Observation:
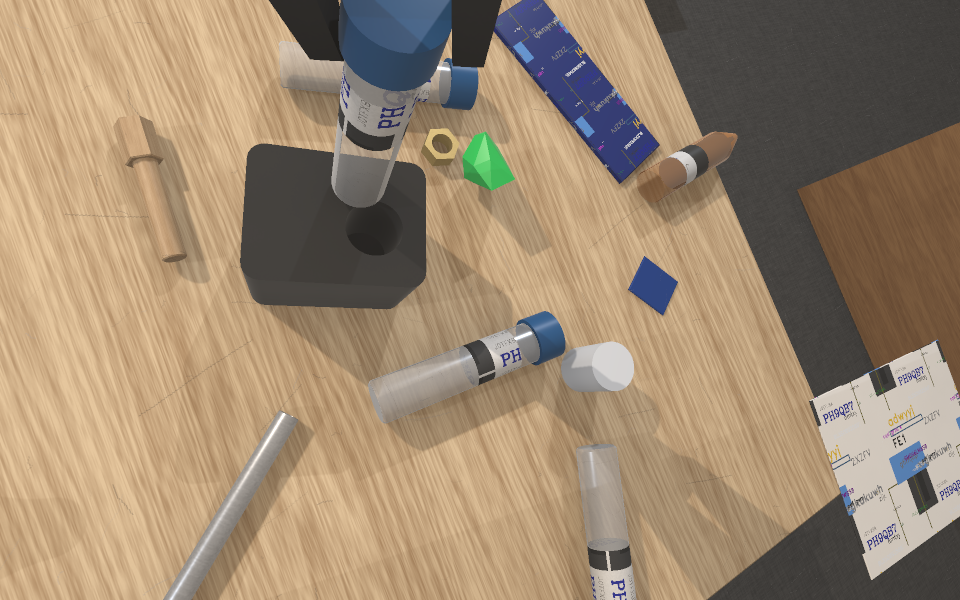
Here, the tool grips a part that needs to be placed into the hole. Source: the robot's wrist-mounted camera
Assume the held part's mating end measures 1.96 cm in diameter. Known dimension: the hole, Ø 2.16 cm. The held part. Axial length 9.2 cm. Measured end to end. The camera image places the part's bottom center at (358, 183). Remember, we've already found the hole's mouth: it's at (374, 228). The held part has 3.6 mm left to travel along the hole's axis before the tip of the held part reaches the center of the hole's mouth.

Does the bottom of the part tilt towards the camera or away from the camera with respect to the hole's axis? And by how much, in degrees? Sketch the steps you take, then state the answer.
Bottom at (358, 183)
50 mm back along its center line: (375, 111)
If it were straight, that would be at (380, 115)
The difference has a component of 1.9 px away from the camera
At about 3.11 px/mm, that's 1.9 / 3.11 = 0.6 mm
Its tail end leans asin(0.6 / 50) = 1° that way, so its bottom points towards the camera
Final answer: Towards, 1°
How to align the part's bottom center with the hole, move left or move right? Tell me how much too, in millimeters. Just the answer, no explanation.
Right, 11.4 mm
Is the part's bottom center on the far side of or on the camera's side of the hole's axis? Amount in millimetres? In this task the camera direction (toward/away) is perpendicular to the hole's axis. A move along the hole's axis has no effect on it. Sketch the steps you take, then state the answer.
Bottom at (358, 183), hole at (374, 228)
Gap along the axis ≈ 3.6 mm
Pushed straight in, it lands at (357, 187)
Its miss has a component of 30.6 px away from the camera
Scale that way ≈ 2.46 px/mm
Offset = 30.6 / 2.46 = 12.4 mm
Final answer: Far side, 12.4 mm
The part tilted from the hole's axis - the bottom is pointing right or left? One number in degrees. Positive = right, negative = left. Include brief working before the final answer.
Bottom at (358, 183)
50 mm back along its center line: (375, 111)
If it were straight, that would be at (380, 115)
The difference has a component of 6.7 px left
At about 3.71 px/mm, that's 6.7 / 3.71 = 1.8 mm
Its tail end leans asin(1.8 / 50) = 2° that way, so its bottom points right
Final answer: 2
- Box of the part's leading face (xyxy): [334, 161, 382, 206]
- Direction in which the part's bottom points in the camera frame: [-0.31, 0.20, 0.93]
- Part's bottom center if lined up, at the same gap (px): (376, 225)
